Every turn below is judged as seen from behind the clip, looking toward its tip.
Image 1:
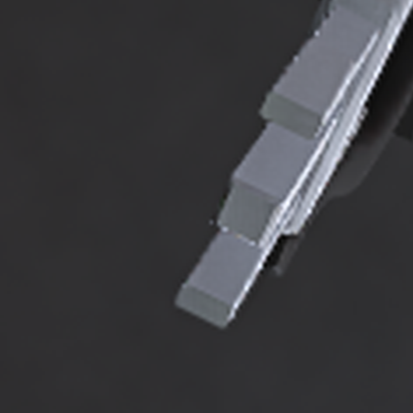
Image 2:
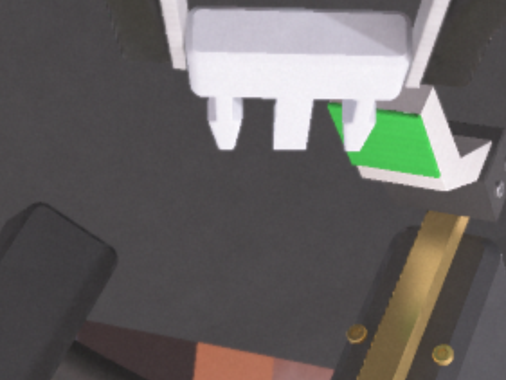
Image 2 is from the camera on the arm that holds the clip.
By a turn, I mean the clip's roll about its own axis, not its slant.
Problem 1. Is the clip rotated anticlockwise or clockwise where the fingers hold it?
Anticlockwise
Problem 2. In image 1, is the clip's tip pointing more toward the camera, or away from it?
Toward
